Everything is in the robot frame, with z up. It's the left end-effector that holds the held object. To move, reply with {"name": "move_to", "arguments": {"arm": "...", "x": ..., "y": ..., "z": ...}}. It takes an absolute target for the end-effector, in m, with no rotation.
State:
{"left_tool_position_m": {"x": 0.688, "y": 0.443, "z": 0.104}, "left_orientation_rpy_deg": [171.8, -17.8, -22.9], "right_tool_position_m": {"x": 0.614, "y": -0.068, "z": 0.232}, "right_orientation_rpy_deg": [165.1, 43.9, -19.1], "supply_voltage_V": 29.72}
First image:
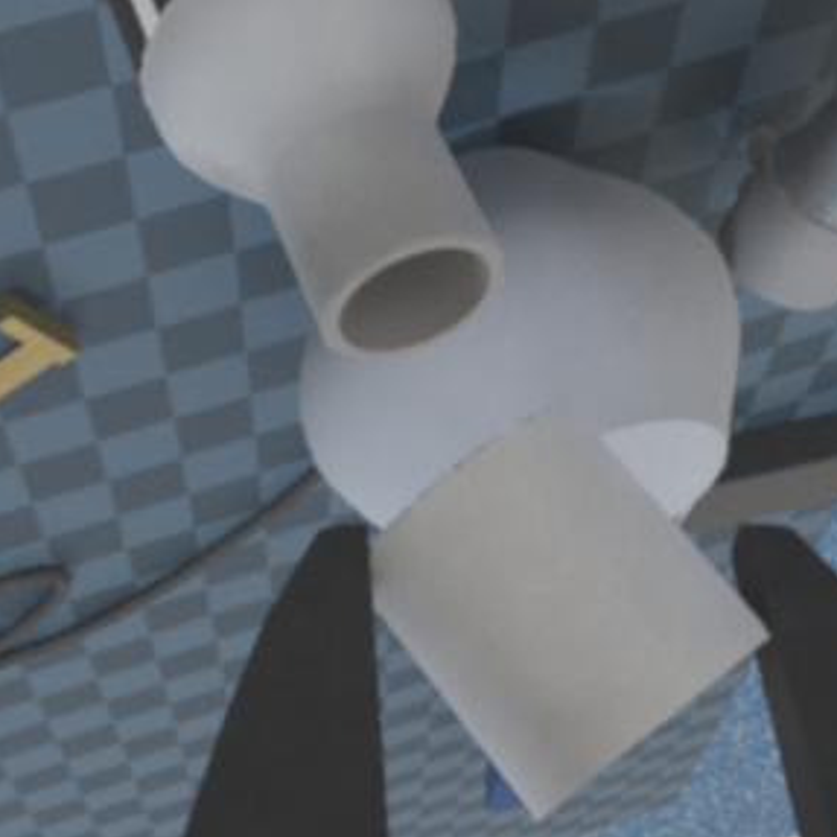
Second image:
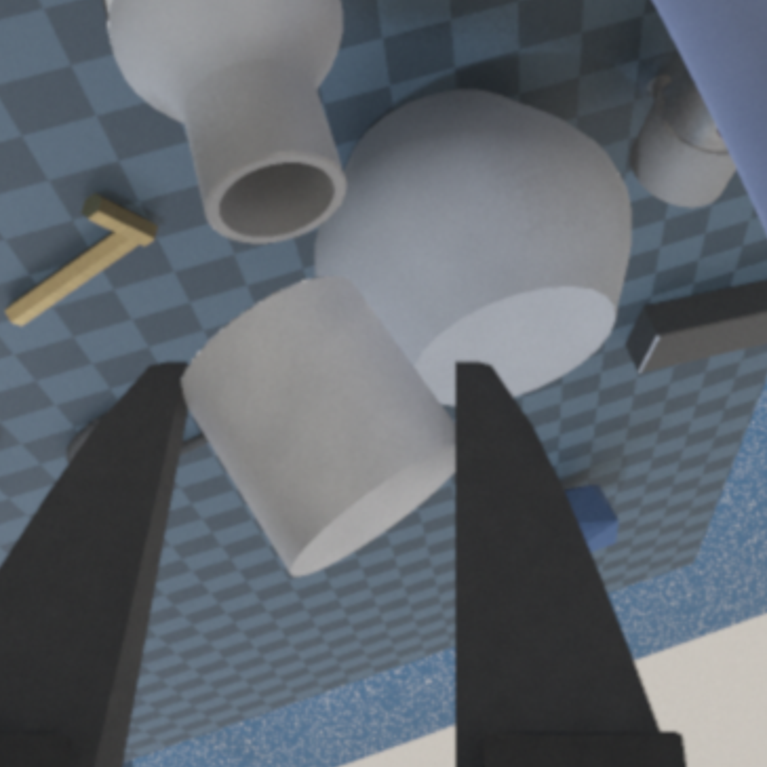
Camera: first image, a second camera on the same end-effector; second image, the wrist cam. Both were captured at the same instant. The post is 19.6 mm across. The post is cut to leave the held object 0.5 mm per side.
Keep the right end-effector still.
{"name": "move_to", "arguments": {"arm": "right", "x": 0.614, "y": -0.068, "z": 0.232}}
